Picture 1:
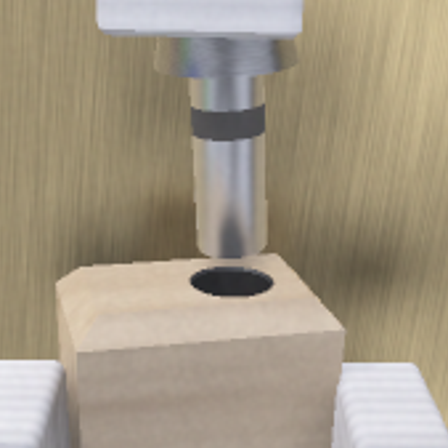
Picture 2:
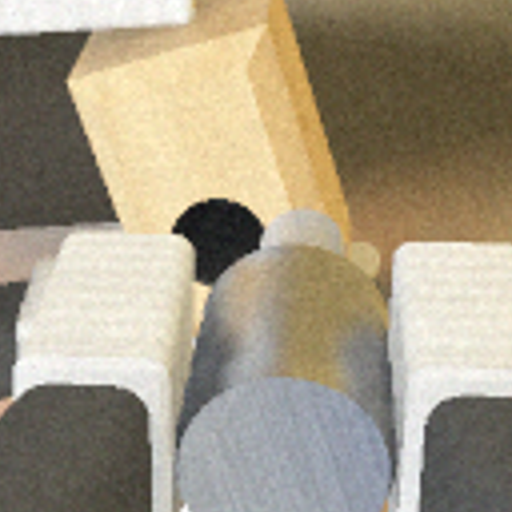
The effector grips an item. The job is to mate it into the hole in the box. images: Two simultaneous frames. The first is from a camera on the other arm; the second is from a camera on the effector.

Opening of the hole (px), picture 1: (231, 281)
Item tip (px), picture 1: (231, 246)
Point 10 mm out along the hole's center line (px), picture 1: (235, 178)
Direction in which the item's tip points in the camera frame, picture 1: [0.05, 0.86, 0.51]
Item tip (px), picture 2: (303, 247)
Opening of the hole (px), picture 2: (218, 243)
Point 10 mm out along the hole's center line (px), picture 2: (210, 295)
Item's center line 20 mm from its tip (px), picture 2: (294, 344)
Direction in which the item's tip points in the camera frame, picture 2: [0.03, -0.41, 0.91]
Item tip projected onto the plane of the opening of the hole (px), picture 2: (303, 242)
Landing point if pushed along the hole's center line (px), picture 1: (231, 256)

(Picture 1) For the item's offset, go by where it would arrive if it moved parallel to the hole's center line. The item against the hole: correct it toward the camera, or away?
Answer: toward the camera

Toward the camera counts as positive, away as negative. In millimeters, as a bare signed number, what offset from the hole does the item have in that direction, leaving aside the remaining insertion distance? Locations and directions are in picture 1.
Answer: -7.1

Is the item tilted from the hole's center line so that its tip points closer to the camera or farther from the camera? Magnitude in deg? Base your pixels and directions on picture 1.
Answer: 1.1 degrees farther

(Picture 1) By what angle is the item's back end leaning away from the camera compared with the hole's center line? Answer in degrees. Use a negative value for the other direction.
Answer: -1.1

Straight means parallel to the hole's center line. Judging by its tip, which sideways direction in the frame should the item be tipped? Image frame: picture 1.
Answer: Left

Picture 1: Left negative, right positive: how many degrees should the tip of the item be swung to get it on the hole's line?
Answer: -3.6°

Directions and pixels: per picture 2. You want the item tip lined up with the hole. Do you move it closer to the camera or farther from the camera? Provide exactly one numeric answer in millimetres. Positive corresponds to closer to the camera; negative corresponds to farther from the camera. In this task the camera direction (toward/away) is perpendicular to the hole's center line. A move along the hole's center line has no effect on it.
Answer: -0.8
